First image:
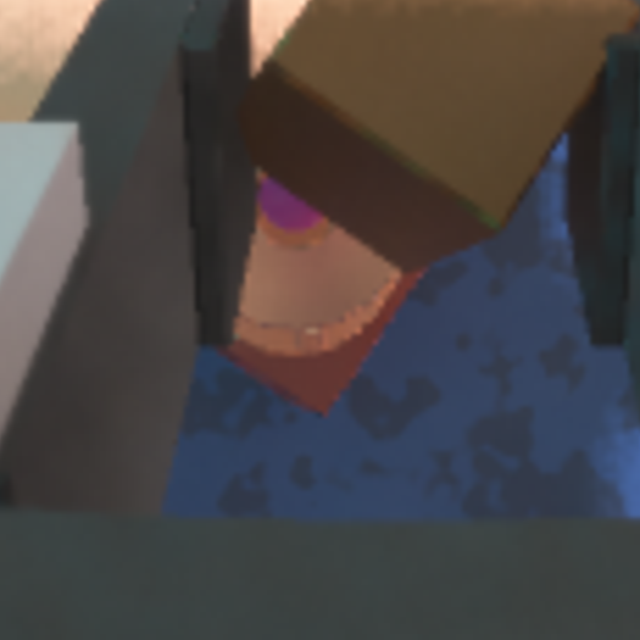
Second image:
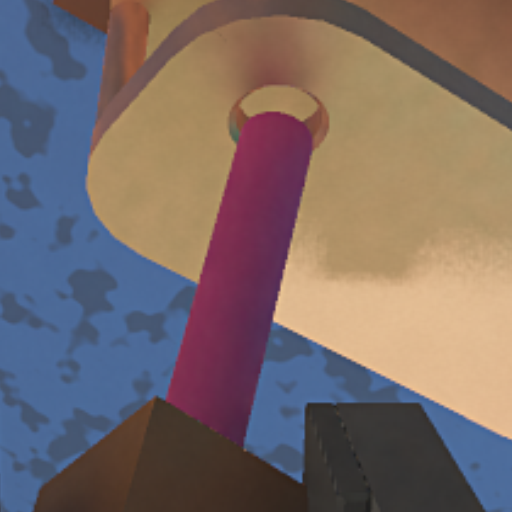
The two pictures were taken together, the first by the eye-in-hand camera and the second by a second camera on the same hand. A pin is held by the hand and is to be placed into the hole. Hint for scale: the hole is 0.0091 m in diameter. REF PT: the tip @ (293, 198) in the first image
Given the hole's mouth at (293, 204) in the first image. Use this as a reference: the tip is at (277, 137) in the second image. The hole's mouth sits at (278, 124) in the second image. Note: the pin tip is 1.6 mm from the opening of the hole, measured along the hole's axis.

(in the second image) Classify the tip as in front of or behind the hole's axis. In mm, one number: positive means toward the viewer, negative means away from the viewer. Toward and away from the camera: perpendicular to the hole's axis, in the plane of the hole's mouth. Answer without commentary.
-0.4

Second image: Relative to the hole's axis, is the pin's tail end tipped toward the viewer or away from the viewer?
Toward

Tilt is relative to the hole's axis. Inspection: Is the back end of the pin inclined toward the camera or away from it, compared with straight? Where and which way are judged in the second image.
The back end is inclined 3° toward the camera.

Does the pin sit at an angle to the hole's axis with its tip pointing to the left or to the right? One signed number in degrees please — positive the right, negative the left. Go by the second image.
8

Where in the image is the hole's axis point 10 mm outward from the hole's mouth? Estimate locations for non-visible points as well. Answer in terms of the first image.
(292, 187)

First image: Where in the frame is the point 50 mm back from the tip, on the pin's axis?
(381, 112)

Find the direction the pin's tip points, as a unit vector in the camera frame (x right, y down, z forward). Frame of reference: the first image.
[-0.22, 0.25, 0.94]

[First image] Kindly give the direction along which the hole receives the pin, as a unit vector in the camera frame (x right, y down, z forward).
[-0.07, 0.30, 0.95]

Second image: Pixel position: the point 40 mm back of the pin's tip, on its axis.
(202, 430)

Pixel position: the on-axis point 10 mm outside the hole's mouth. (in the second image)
(275, 192)

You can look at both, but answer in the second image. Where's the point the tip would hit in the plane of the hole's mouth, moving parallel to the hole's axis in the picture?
(277, 127)

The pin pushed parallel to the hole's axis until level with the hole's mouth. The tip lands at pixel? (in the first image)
(293, 200)

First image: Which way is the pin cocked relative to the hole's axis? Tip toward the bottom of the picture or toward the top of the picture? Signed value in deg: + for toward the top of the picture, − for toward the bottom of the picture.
3
